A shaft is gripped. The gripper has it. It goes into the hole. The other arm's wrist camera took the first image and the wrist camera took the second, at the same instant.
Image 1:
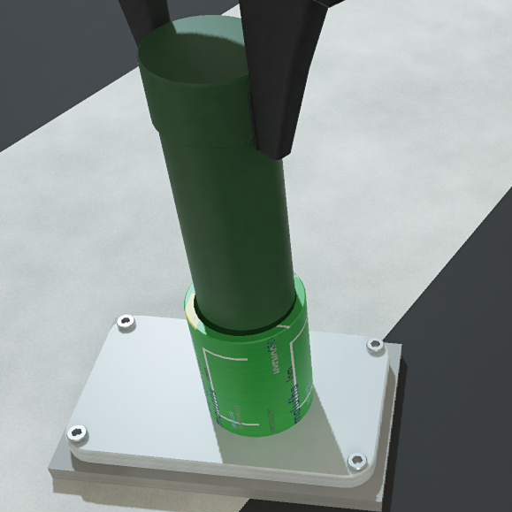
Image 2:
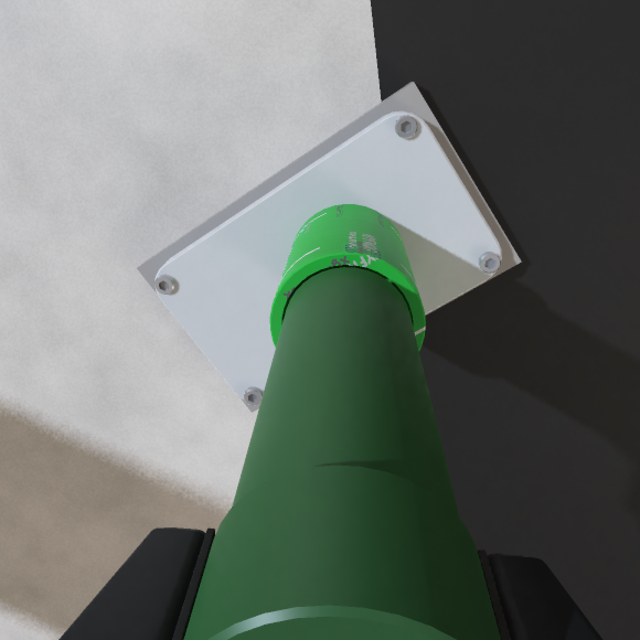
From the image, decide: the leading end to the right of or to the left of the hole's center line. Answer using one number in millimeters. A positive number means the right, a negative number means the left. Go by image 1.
1
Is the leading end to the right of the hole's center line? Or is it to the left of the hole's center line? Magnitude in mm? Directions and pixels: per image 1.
right, 1 mm
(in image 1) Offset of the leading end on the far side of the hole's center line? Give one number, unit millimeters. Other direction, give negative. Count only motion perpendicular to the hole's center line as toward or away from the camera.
0
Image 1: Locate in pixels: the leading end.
[246, 294]
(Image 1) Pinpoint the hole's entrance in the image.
[245, 297]
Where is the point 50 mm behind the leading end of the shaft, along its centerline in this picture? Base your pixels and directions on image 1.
[223, 153]
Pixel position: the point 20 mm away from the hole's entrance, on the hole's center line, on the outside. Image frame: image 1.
[237, 247]
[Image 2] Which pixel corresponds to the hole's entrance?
[347, 326]
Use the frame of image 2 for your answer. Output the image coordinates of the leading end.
[347, 326]
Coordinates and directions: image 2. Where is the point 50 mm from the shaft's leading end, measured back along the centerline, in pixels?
[344, 492]
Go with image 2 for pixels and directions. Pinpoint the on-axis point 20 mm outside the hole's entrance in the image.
[346, 373]
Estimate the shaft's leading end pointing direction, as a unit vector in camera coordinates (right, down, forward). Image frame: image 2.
[0.06, -0.30, 0.95]
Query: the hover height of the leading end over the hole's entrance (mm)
1 mm
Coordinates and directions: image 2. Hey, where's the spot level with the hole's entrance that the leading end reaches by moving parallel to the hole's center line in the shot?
[347, 324]
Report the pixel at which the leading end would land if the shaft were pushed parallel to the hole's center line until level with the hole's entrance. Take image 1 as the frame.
[247, 296]
